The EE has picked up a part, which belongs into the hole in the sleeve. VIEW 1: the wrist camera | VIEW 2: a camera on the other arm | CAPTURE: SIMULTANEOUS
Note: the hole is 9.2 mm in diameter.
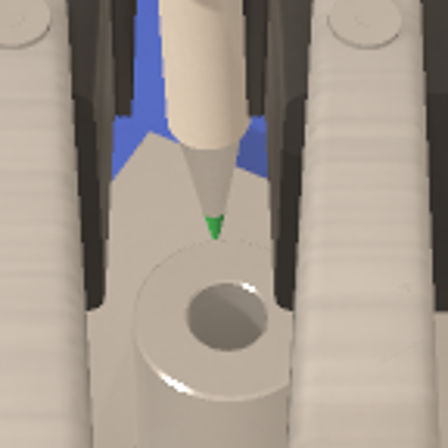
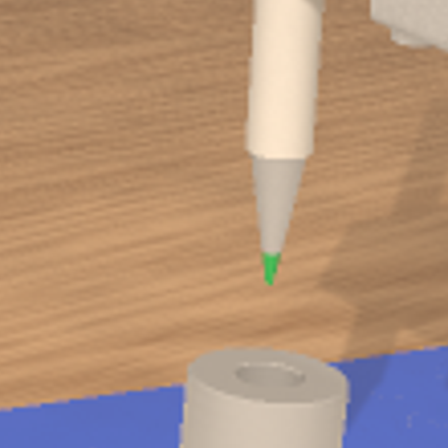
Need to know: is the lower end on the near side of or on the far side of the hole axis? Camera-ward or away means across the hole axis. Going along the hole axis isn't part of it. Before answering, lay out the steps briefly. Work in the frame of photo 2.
Photo 2: lower end at (269, 283), hole at (268, 374)
Photo 1: lower end at (215, 236), hole at (227, 314)
Let g be the gap along the axis, d the offset away from photo 2's camera, and s the offset to the right in photo 2
s ≈ -1.3 mm
In photo 2 it looks 12.0 mm out along the axis: 0.94 g + 0.34 d = 12.0
In photo 1 it looks -1.5 mm across the axis (right is positive): 0.72 d + 0.7 s = -1.5
Solving: g = 13.1 mm, d = -0.8 mm
So: near side

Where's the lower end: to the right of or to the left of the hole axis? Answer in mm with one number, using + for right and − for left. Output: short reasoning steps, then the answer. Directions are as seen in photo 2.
Lower end at (269, 283), hole at (268, 374)
Gap along the axis ≈ 13.0 mm
Pushed straight in, it lands at (259, 375)
Its miss has a component of 9.7 px left
Scale that way ≈ 7.42 px/mm
Offset = 9.7 / 7.42 = 1.3 mm
So: -1.3
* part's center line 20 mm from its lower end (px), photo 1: (208, 107)
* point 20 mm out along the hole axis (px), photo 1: (229, 196)
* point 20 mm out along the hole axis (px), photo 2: (284, 233)
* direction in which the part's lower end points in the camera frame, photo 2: [-0.04, 0.94, 0.34]
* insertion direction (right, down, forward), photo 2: [-0.08, 0.95, 0.31]
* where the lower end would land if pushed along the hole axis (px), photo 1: (214, 311)
